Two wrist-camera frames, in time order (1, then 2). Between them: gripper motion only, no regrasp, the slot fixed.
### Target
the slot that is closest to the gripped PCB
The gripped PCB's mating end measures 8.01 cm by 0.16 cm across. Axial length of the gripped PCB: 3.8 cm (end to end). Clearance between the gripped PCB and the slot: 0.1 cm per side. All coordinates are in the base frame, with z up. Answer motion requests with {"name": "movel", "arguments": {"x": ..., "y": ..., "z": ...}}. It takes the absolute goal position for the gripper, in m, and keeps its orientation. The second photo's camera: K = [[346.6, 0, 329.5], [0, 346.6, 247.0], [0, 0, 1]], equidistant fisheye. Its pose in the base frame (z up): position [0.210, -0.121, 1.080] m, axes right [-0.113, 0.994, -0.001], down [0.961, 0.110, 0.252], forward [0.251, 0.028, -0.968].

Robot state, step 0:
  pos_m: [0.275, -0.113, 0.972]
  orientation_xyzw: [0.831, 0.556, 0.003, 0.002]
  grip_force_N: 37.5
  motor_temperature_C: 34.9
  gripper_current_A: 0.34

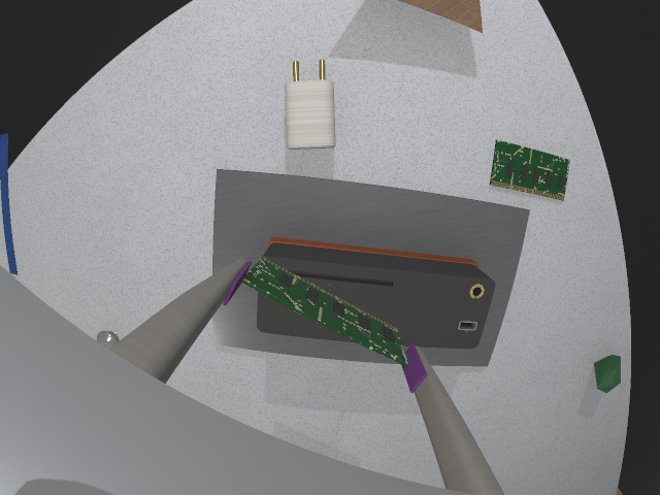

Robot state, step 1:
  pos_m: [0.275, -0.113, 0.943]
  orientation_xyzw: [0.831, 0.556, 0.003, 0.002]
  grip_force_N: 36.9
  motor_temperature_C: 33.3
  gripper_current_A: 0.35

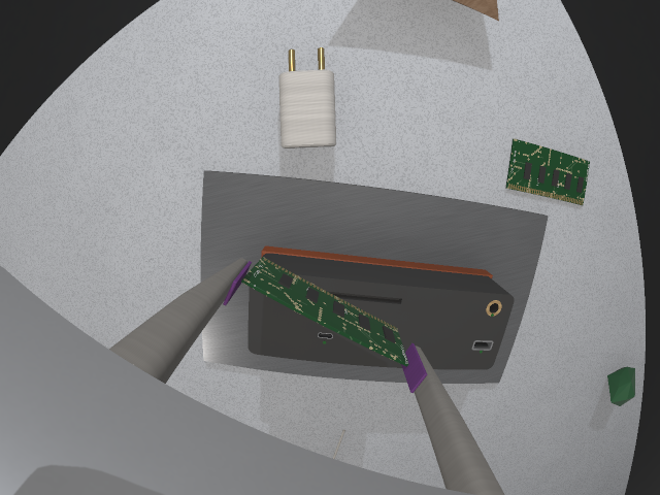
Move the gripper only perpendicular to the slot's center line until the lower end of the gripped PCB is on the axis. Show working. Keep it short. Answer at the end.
Now at [0.275, -0.113, 0.943]
Move by [0.006, 0.000, 0.000]
x: 0.275 + 0.006 = 0.281
y: -0.113 + 0.000 = -0.113
z: 0.943 + 0.000 = 0.943
Final answer: {"name": "movel", "arguments": {"x": 0.281, "y": -0.113, "z": 0.943}}
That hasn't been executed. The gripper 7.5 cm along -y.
{"name": "movel", "arguments": {"x": 0.275, "y": -0.188, "z": 0.943}}
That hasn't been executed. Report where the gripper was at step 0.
[0.275, -0.113, 0.972]
